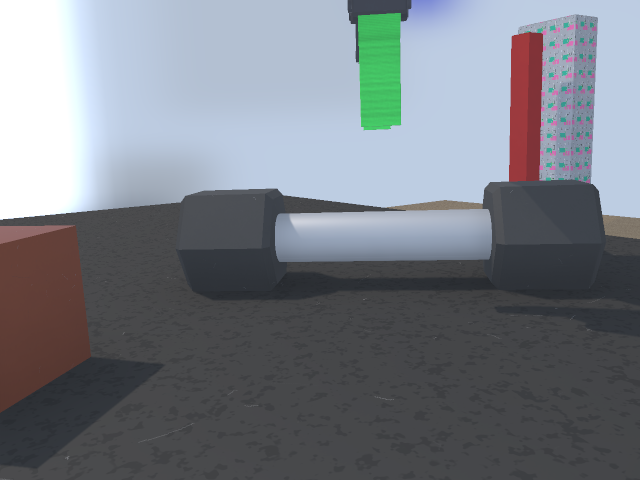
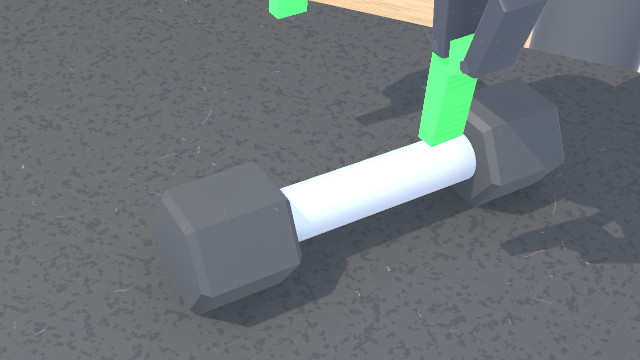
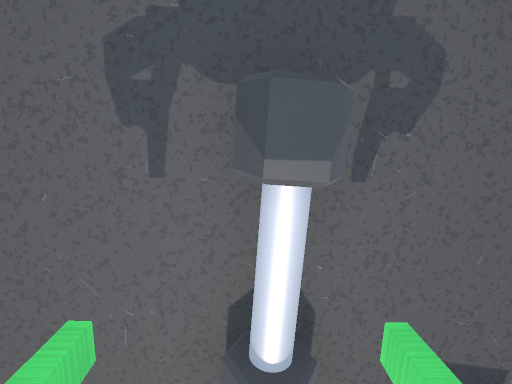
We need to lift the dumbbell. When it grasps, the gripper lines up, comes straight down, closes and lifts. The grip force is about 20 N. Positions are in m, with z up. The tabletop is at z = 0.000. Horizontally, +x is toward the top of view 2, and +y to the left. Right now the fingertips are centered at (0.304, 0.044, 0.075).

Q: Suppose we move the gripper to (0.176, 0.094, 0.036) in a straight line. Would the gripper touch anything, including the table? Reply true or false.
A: true
